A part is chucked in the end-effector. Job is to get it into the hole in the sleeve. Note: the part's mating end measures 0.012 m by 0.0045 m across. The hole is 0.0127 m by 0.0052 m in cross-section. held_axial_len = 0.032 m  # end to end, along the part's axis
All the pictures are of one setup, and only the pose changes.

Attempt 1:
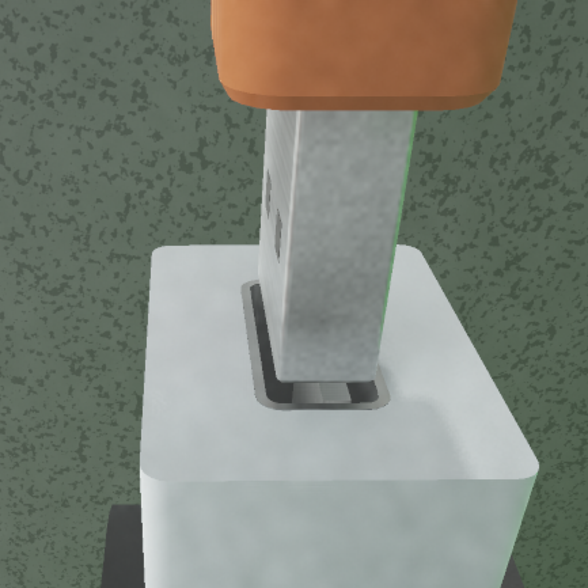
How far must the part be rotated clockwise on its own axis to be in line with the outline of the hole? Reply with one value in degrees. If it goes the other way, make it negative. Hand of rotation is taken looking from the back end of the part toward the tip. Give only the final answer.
0

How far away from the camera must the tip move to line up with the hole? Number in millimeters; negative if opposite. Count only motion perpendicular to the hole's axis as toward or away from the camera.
0.2

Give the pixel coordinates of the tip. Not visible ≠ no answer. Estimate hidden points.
[310, 323]

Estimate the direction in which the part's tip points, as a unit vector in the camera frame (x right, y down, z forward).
[0.00, 0.78, 0.62]

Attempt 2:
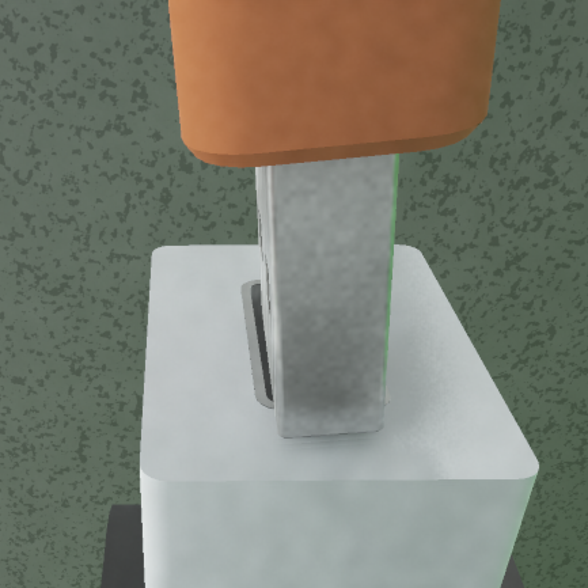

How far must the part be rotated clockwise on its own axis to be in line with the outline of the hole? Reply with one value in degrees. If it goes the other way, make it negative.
-1

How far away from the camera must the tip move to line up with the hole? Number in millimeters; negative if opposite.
3.6

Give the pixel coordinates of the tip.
[315, 366]

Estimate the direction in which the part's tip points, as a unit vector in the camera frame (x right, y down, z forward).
[0.10, 0.77, 0.63]

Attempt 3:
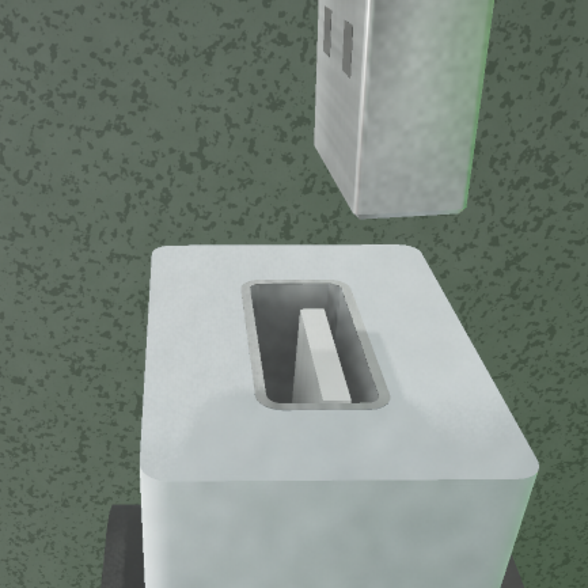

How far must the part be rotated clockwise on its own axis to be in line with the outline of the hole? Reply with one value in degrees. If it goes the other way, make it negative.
0

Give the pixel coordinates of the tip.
[380, 177]

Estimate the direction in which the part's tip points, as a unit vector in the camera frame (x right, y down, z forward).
[0.05, 0.82, 0.58]

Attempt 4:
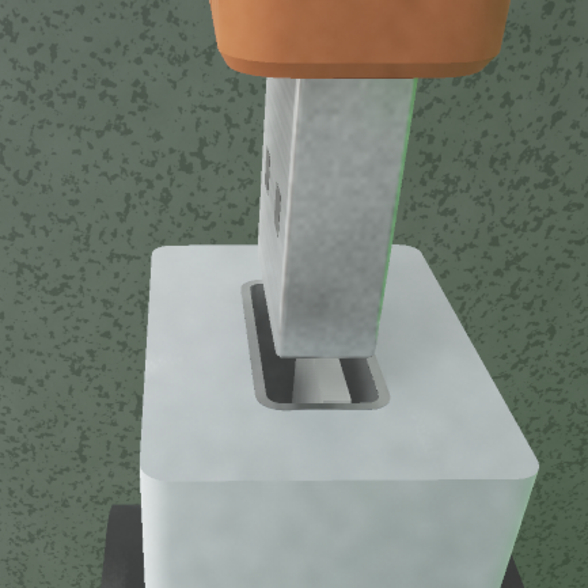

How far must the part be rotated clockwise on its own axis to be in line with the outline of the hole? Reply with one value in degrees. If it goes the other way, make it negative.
0

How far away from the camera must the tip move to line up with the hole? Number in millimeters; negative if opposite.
-0.4

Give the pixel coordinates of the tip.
[309, 301]

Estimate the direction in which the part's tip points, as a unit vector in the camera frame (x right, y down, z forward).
[0.00, 0.78, 0.62]

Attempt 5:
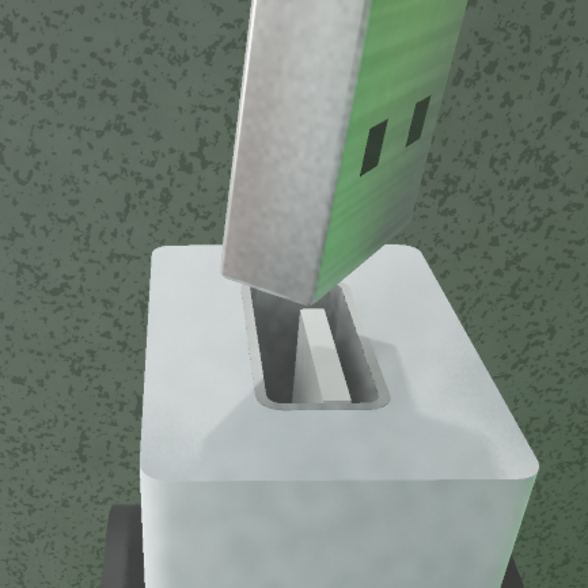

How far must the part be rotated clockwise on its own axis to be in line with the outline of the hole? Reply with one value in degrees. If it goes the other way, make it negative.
-32

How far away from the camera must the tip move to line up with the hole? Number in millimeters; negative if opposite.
1.5

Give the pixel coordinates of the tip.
[321, 250]

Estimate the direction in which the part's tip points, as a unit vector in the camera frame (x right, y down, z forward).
[-0.09, 0.77, 0.63]

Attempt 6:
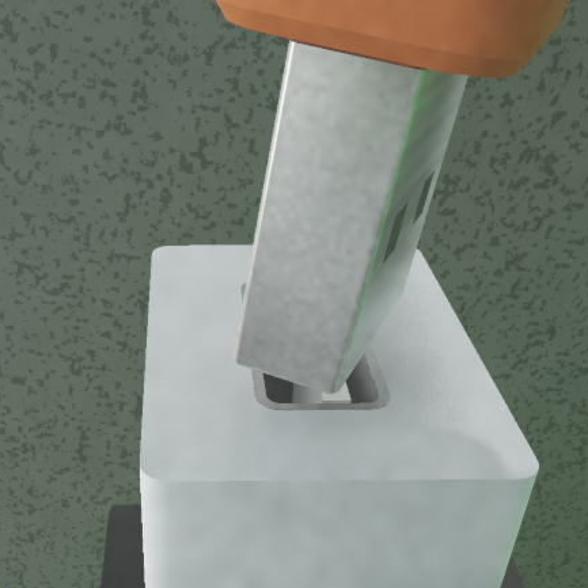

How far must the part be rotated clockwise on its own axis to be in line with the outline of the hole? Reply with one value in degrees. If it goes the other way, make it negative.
-25

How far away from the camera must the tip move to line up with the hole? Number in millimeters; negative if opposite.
4.8

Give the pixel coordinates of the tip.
[325, 326]

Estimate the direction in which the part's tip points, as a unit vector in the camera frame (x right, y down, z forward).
[-0.13, 0.79, 0.61]

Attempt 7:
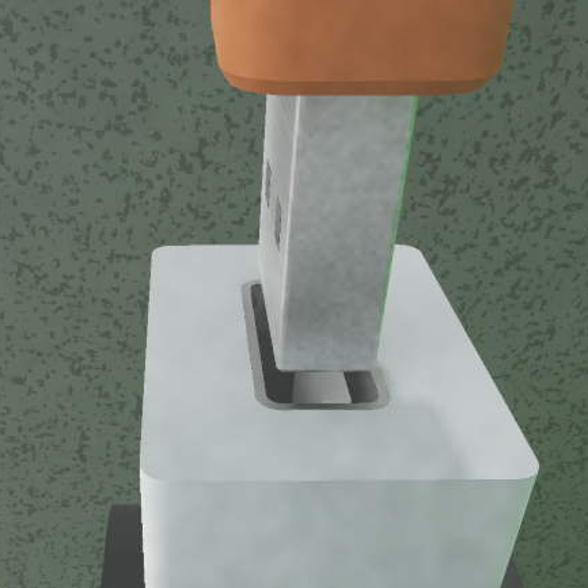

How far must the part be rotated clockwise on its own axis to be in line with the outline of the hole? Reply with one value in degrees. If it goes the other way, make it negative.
0

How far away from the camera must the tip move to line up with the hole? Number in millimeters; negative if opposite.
0.0

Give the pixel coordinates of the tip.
[310, 314]

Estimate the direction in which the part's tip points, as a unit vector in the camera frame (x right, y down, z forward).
[0.00, 0.78, 0.62]

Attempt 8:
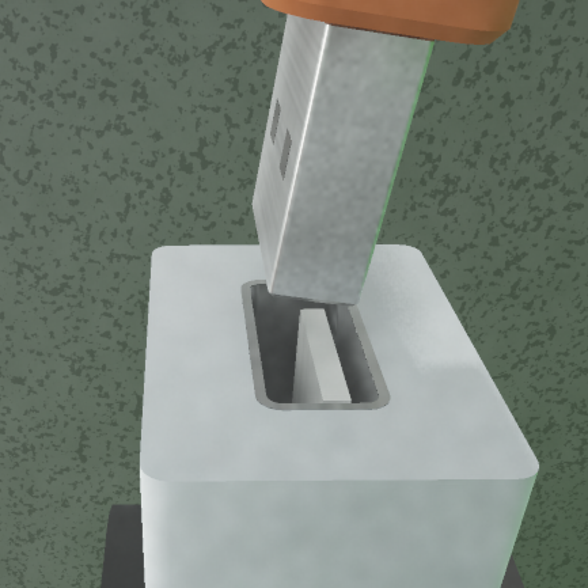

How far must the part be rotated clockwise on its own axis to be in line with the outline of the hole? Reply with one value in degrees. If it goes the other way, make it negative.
0

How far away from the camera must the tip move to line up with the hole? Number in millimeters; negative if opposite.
-4.2

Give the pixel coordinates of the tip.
[299, 252]

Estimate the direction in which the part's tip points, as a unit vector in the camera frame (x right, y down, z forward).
[-0.14, 0.77, 0.62]
